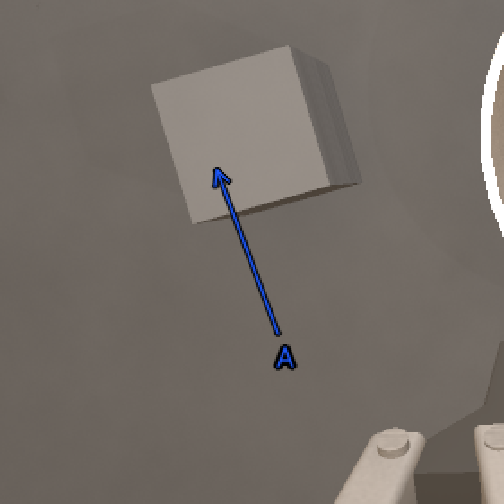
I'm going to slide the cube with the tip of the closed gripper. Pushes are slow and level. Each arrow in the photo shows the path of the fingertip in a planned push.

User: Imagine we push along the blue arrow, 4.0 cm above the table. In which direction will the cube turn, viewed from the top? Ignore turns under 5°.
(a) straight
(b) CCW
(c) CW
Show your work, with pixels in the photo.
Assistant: The push goes from [278, 333] to [216, 170].
In the photo, it goes mostly up.
The center of mass is at [265, 138]. Projected to the push's height, it's at [248, 136].
The push's line passes left of the center of mass.
Pushing up, left of the center of mass, turns it clockwise.
Answer: c
